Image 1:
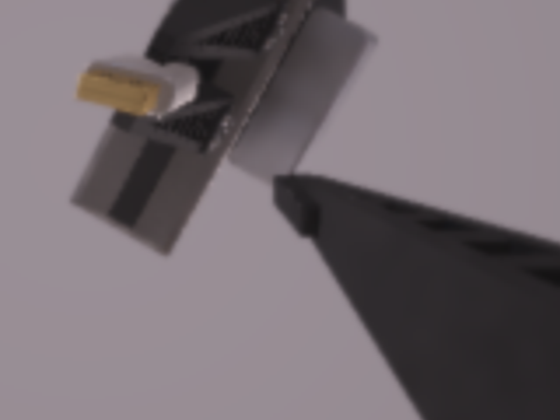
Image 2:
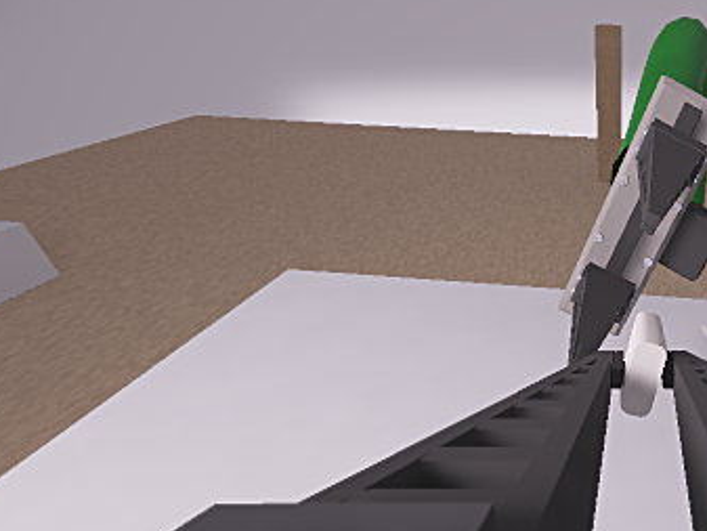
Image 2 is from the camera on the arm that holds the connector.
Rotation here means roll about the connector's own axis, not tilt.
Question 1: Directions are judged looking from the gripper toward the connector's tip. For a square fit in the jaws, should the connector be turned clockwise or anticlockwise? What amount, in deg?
15° anticlockwise
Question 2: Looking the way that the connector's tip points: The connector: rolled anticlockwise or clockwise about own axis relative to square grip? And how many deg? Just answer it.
15° clockwise
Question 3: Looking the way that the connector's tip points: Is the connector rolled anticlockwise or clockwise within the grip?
clockwise
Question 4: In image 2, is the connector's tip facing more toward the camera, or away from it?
away
